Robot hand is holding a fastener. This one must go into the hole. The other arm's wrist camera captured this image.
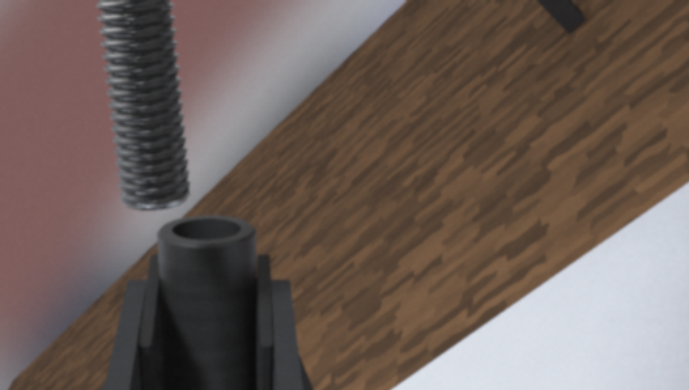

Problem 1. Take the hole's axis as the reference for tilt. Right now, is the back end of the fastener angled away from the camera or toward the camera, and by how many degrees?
Toward the camera, 4 degrees
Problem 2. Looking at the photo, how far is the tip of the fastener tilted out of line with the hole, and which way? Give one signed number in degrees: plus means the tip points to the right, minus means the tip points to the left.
3°
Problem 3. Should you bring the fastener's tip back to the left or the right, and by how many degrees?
The left, 3°
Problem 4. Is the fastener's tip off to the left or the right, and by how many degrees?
The right, 3°
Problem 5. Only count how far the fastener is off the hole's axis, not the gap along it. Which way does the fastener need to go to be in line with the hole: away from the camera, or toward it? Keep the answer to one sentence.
It needs to go away from the camera.
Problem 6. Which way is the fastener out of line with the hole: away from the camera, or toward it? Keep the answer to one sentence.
It is out of line toward the camera.
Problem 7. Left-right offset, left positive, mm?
6 mm
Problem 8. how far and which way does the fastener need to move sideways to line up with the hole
6 mm right
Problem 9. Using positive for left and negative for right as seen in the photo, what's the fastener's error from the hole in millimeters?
+6 mm
